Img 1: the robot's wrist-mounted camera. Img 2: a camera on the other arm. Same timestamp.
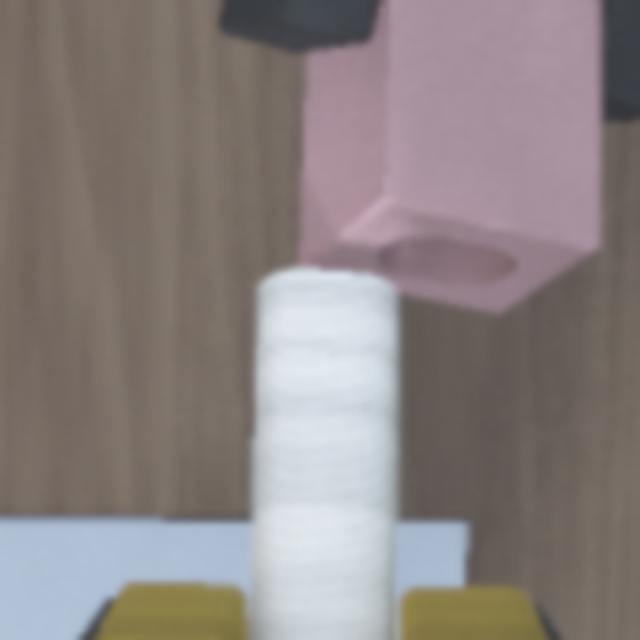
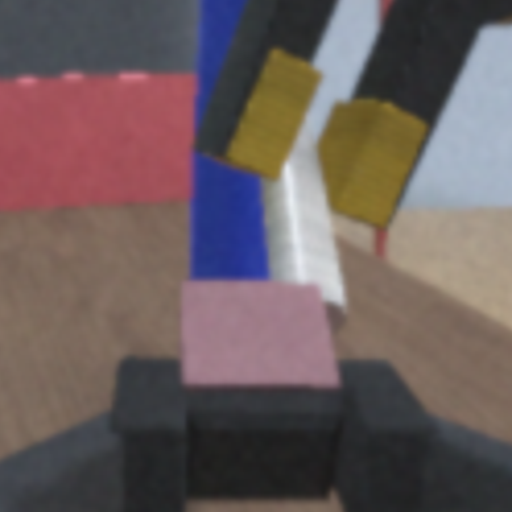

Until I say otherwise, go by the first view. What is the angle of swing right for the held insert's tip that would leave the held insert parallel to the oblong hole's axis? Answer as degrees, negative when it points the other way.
1
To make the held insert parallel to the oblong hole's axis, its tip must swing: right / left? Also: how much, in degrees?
Right, 1°
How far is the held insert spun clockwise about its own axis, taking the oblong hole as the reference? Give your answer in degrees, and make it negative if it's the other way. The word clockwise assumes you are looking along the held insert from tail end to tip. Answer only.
-16
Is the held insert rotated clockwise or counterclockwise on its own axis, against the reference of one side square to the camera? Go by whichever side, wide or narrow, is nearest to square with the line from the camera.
Clockwise
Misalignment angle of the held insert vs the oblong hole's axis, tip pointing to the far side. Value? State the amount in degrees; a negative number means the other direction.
4
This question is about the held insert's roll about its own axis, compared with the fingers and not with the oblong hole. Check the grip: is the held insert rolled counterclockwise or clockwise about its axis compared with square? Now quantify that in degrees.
Clockwise, 9°
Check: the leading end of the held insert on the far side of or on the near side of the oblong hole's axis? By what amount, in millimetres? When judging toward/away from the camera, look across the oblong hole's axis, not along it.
Near side, 3.3 mm
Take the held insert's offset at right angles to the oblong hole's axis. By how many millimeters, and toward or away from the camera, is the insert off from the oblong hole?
3.3 mm toward the camera.
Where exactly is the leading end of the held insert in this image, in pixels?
[328, 293]
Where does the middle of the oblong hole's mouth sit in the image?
[446, 262]
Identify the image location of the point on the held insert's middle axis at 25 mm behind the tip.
[323, 568]
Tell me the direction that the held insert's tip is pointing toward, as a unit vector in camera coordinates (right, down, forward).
[0.04, -0.96, 0.29]
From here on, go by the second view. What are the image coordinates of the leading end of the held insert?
[310, 315]
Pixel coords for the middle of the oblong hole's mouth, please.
[247, 323]
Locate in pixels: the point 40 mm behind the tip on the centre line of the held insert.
[291, 177]
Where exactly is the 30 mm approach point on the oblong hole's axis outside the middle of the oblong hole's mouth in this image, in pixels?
[236, 221]
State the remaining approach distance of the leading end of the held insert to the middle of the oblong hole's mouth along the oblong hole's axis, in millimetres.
4.4 mm
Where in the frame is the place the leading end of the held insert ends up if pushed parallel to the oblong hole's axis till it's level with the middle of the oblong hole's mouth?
[313, 333]
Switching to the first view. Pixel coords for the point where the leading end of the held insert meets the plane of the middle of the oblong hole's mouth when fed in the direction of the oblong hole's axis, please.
[330, 245]
